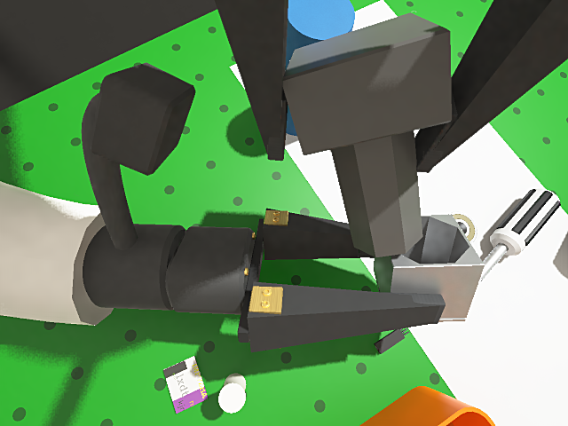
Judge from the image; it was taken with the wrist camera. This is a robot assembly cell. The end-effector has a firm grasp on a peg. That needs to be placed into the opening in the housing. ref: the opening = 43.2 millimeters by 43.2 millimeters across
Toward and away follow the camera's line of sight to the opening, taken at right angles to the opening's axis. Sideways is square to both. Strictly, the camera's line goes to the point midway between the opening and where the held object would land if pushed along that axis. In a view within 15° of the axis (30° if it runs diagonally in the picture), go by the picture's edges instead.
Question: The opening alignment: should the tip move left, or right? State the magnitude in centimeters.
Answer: 2.2 cm right

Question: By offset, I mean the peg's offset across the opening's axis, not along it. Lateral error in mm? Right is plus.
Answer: -22 mm

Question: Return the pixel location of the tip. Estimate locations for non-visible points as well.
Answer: (385, 234)

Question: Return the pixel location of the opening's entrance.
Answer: (425, 238)

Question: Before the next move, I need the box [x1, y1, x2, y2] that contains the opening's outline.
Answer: [385, 216, 467, 264]

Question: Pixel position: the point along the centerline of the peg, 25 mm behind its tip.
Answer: (380, 200)

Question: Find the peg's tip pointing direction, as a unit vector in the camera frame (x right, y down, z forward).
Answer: [0.29, 0.79, 0.54]

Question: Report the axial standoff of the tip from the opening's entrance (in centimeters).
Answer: 0.4

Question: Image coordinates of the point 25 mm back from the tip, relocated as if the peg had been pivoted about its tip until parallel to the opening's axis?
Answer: (389, 198)
